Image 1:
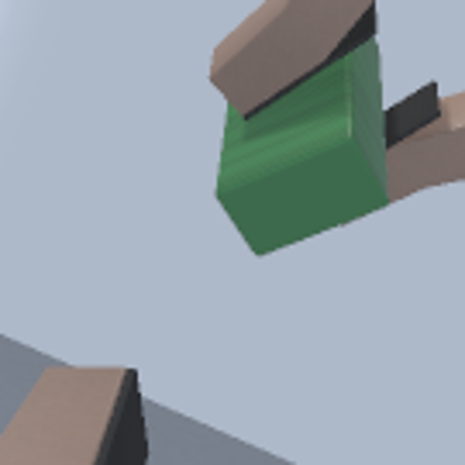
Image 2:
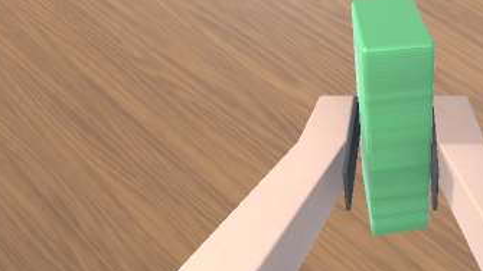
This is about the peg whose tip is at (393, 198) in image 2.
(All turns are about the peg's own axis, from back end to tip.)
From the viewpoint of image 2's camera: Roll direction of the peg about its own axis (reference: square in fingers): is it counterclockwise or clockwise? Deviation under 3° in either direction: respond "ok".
counterclockwise
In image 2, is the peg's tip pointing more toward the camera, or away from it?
away
